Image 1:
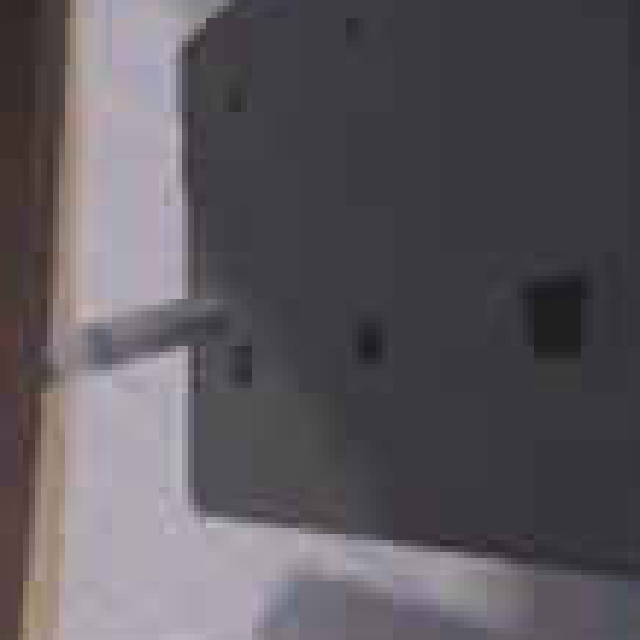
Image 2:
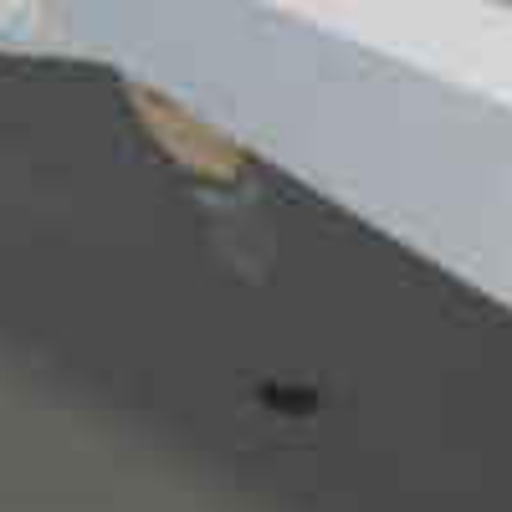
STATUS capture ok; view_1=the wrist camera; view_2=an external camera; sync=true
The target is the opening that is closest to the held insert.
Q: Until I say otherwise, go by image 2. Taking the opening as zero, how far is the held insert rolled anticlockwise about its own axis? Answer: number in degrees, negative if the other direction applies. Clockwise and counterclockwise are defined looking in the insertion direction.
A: -21.8
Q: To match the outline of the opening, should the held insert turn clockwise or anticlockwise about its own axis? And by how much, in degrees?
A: Anticlockwise, 21.8°
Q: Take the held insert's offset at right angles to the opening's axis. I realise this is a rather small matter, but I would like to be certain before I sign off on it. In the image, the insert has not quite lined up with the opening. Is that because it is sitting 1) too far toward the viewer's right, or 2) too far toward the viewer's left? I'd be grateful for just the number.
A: 2
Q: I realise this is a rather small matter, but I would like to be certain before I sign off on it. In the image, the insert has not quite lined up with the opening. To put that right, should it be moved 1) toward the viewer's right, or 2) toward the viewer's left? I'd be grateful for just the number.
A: 1
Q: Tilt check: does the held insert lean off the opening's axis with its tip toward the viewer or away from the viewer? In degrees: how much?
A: Away, 13.8°
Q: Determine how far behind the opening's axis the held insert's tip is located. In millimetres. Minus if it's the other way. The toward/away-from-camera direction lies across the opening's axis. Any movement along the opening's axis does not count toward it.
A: 3
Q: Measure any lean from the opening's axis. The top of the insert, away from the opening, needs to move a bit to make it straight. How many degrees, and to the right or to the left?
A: 10.6° to the right
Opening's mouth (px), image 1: [367, 345]
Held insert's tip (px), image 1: [221, 314]
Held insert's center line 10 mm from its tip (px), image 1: [100, 347]
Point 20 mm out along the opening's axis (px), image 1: [125, 343]
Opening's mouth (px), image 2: [288, 398]
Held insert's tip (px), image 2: [248, 261]
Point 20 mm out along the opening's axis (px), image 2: [293, 200]
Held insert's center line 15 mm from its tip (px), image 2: [210, 148]
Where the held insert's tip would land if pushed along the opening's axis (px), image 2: [246, 369]
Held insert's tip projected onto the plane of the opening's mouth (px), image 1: [349, 316]
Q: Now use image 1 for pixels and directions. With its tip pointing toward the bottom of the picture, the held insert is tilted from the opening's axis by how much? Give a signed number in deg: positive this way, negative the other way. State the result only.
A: -15.2
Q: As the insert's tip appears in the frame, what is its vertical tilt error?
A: Tip tilted up
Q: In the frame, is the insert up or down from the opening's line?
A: It's up from the line in the frame.
